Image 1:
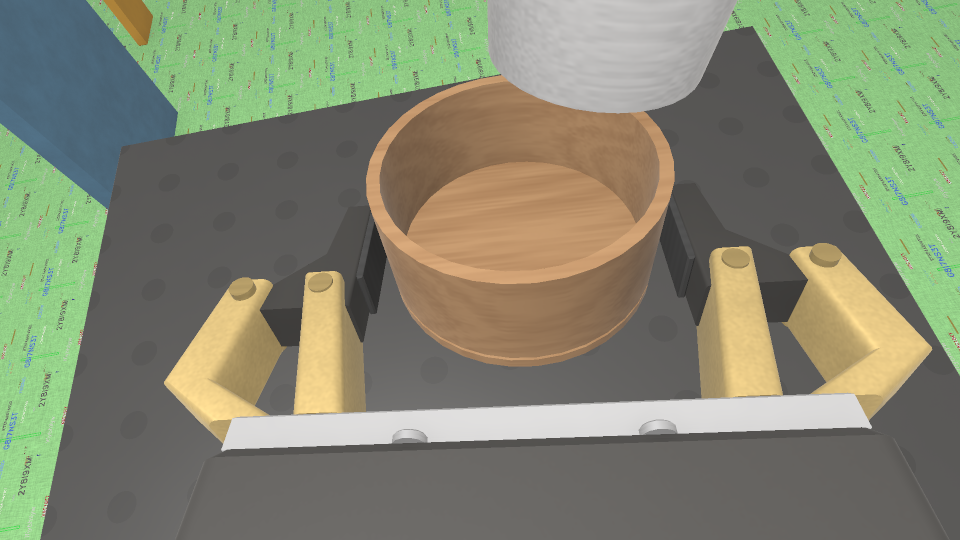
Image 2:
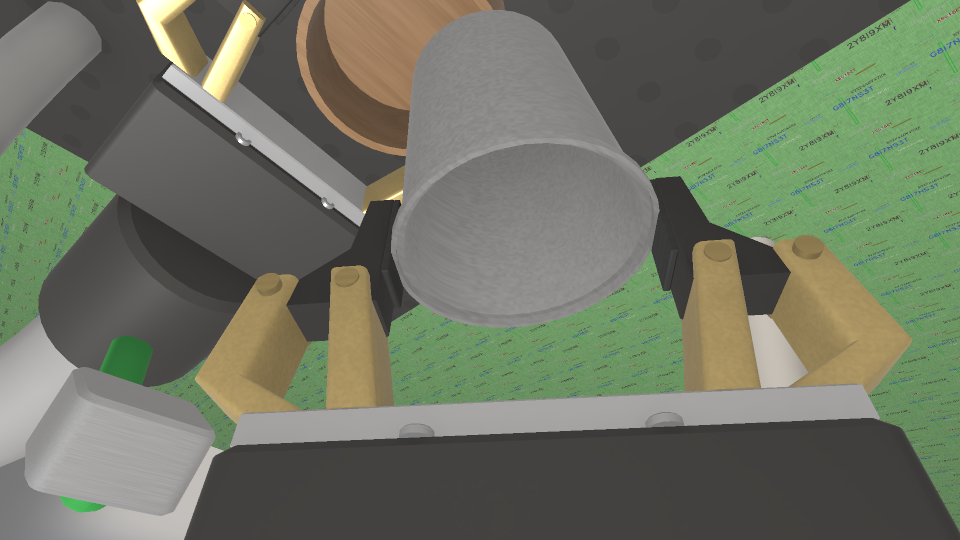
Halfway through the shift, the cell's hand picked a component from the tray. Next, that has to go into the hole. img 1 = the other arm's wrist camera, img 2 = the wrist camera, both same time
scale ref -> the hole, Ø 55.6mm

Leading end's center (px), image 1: x=594, y=52
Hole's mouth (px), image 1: x=516, y=161
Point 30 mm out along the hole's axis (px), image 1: x=509, y=15
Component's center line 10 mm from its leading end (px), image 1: x=604, y=1
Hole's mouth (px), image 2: x=403, y=67
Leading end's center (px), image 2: x=490, y=88
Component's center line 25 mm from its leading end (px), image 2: x=502, y=142
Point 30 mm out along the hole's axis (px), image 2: x=390, y=121
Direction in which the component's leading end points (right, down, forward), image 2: [-0.11, -0.75, 0.65]
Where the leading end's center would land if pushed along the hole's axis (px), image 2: x=490, y=70
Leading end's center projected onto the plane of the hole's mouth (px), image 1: x=590, y=99
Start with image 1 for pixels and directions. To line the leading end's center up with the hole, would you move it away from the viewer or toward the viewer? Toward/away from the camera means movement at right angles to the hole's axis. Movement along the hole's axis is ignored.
Toward
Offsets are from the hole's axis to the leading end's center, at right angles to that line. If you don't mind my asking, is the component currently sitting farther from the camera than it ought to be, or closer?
farther
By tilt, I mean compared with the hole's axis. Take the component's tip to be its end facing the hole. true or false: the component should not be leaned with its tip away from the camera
false
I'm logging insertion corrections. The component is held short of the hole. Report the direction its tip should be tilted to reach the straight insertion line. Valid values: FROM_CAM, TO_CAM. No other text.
FROM_CAM
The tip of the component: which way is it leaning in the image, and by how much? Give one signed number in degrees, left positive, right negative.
7°
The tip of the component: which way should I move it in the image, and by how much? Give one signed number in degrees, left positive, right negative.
-7°
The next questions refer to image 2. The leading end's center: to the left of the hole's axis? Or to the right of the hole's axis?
Right
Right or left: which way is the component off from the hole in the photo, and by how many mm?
Right, 25 mm
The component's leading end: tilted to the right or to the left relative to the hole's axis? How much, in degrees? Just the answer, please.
7 deg left
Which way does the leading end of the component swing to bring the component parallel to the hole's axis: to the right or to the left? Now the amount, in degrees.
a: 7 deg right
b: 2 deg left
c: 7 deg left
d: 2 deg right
a
